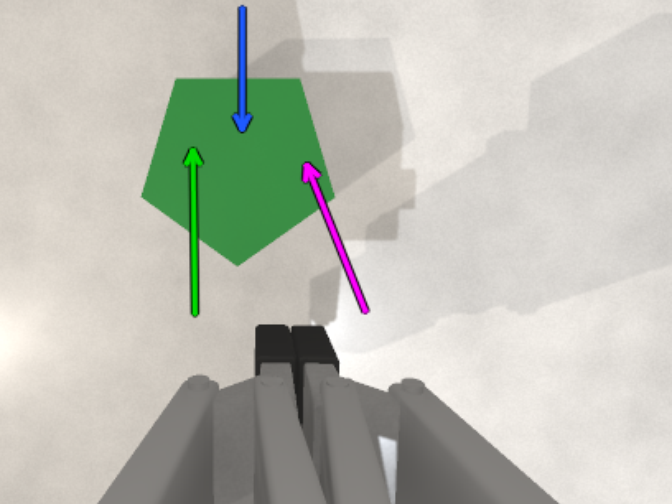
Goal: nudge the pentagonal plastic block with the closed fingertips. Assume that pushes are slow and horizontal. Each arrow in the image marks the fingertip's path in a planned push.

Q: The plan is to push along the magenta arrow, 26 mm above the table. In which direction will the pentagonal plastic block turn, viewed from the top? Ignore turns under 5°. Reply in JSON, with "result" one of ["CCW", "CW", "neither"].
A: {"result": "CCW"}
